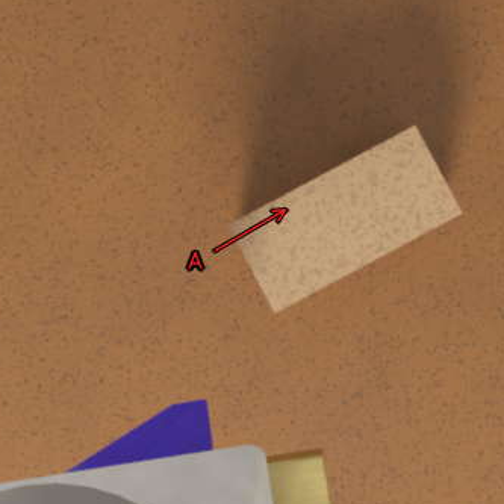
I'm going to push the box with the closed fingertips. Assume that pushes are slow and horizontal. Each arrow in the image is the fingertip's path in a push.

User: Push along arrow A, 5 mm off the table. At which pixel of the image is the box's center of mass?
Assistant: (343, 216)

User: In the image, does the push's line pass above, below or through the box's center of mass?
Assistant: Above it

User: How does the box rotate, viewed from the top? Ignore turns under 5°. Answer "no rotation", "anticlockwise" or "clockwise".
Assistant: clockwise
